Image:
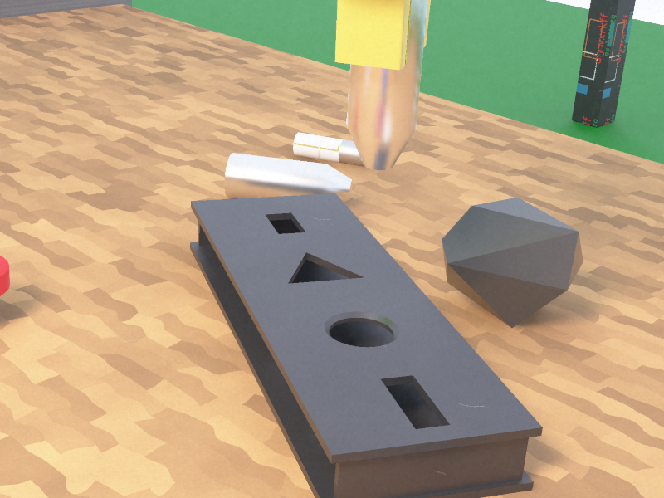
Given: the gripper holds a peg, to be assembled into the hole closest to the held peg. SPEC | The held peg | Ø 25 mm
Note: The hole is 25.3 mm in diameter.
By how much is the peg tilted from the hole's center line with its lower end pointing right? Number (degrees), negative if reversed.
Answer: 0.4
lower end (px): (378, 165)
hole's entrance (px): (361, 328)
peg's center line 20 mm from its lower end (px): (382, 111)
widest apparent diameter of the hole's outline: 65 px
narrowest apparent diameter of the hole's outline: 30 px
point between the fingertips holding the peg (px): (382, 53)
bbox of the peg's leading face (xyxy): [363, 160, 392, 170]
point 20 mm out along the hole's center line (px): (365, 282)
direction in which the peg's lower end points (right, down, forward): [-0.06, 0.92, 0.38]
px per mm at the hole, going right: 2.6
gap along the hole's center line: 67.6 mm
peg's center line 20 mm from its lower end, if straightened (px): (382, 112)
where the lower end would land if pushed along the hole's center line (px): (363, 330)
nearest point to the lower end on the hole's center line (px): (376, 164)
